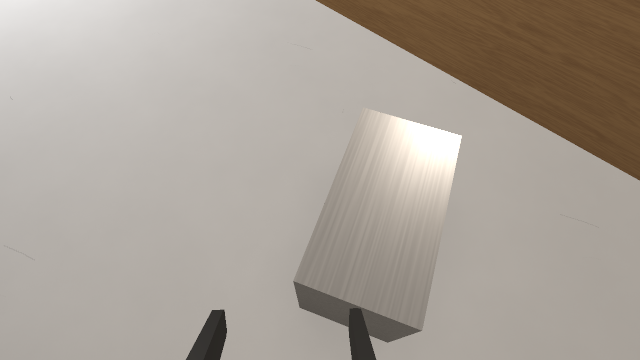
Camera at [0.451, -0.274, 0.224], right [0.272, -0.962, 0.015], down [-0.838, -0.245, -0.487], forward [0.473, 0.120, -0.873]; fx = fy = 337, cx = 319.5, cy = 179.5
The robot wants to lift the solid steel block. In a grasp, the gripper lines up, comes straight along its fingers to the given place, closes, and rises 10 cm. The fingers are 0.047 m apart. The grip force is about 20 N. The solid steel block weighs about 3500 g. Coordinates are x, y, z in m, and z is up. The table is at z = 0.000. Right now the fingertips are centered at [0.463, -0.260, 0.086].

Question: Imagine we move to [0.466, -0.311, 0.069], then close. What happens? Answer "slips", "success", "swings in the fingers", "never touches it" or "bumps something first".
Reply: never touches it

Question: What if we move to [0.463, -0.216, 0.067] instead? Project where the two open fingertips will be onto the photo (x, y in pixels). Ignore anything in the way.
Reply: [143, 296] and [249, 295]

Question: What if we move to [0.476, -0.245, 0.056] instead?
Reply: [220, 290] and [318, 289]

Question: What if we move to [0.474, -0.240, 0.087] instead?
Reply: [187, 278] and [305, 277]

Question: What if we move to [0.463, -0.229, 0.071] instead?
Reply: [165, 302] and [275, 301]

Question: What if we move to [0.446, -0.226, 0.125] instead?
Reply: [47, 332] and [224, 329]

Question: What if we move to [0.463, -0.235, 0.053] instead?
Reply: [193, 313] and [292, 312]
